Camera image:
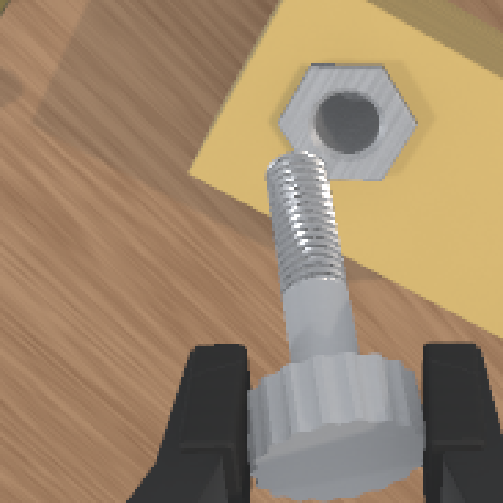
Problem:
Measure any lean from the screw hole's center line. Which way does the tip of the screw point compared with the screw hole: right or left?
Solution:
Left

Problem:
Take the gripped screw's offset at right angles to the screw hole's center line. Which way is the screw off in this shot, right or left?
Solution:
It's off to the left.

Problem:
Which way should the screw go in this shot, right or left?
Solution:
It should go right.

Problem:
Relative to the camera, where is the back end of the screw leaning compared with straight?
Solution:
Away from the camera

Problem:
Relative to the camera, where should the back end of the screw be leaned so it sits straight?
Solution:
Toward the camera

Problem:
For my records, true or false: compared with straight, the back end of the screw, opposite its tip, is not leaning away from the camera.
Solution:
False
